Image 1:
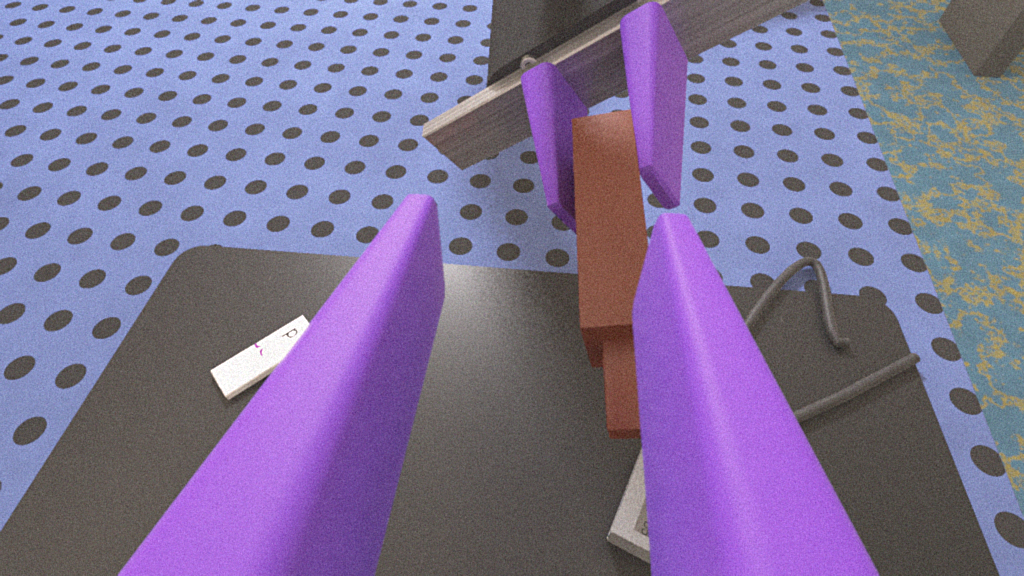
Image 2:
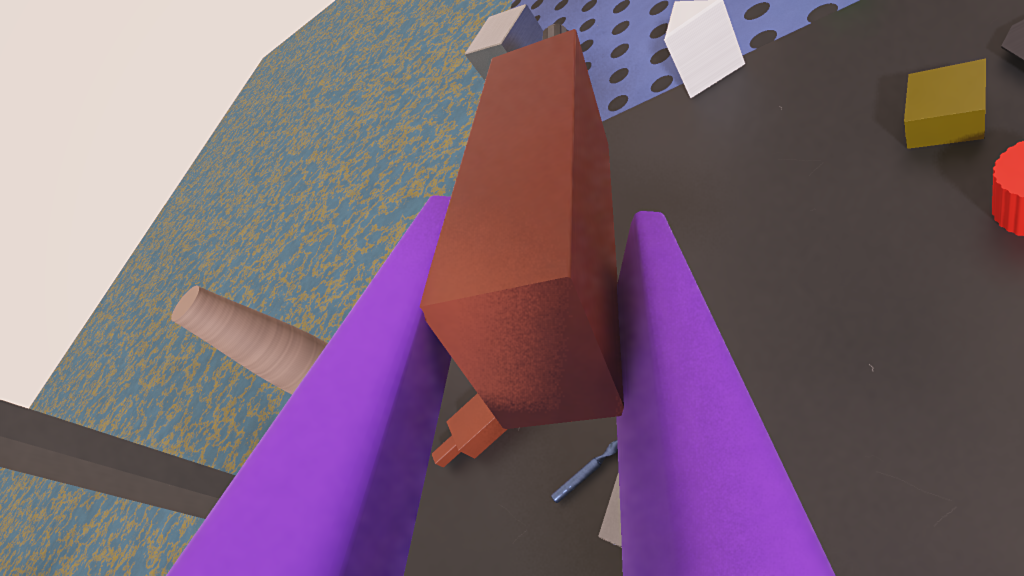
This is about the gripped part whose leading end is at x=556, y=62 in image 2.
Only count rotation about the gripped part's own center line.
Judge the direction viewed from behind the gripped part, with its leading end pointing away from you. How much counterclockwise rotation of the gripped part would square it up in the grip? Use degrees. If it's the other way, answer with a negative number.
-22
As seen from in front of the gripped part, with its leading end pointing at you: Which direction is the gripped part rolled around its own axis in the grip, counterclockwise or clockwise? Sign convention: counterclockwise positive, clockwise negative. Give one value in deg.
-22
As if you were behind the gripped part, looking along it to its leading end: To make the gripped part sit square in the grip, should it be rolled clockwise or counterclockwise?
clockwise
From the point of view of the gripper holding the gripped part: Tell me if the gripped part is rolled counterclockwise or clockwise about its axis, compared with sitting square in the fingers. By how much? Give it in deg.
counterclockwise, 22 deg
